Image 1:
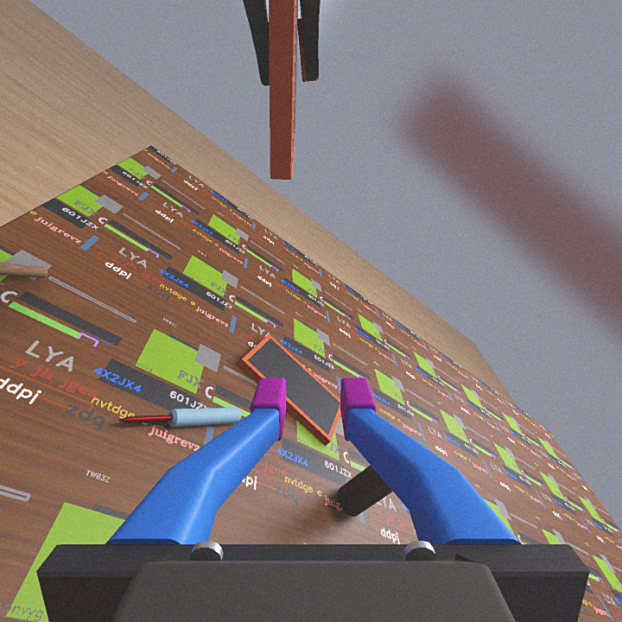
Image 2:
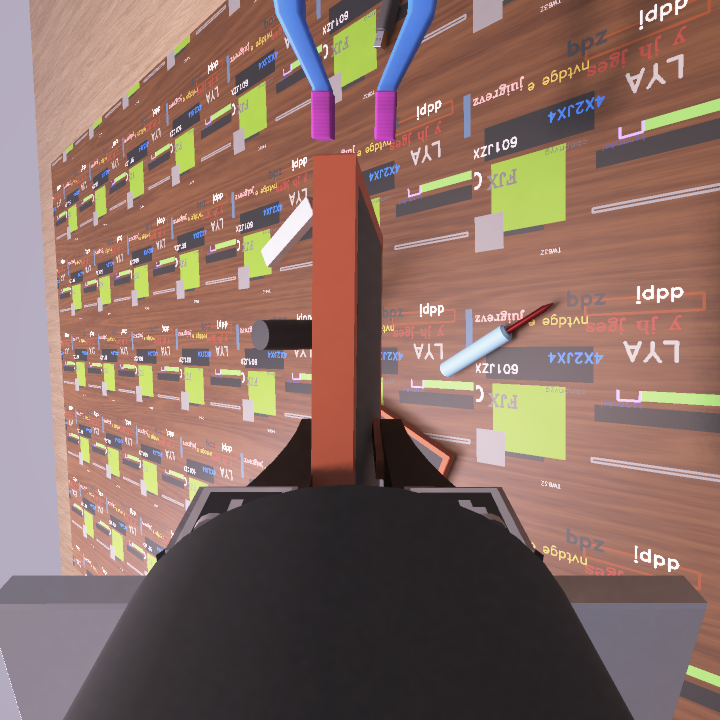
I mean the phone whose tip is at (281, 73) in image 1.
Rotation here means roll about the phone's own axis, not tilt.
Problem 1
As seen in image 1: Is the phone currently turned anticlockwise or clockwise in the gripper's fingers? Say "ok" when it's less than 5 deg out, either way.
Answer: Clockwise
